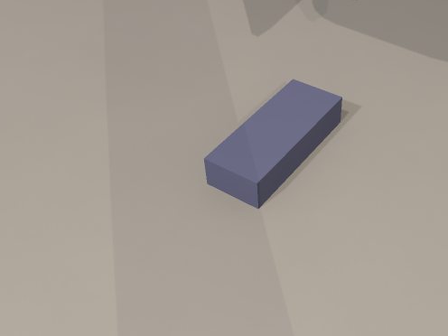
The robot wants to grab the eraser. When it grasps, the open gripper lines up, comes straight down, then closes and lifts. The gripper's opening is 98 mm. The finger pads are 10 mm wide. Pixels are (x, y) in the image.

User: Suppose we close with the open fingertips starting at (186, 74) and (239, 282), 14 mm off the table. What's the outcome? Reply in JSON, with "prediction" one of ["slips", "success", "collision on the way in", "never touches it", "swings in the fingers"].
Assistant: {"prediction": "never touches it"}
